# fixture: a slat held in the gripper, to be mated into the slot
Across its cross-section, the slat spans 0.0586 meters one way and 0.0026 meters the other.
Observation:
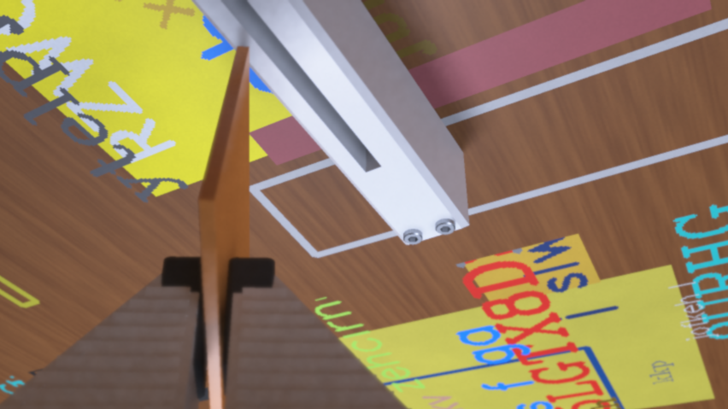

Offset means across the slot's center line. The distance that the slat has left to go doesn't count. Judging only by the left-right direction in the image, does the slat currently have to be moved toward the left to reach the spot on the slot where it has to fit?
No

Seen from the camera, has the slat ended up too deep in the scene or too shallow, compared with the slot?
Too deep

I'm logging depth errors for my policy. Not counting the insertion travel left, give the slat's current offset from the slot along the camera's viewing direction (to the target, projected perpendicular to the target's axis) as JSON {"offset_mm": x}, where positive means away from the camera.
{"offset_mm": 16.6}

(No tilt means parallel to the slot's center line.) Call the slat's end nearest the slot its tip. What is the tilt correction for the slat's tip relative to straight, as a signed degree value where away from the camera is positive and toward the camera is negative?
-15°

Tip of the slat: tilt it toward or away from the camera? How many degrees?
Toward, 15°

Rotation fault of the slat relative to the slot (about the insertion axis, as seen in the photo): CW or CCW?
CW
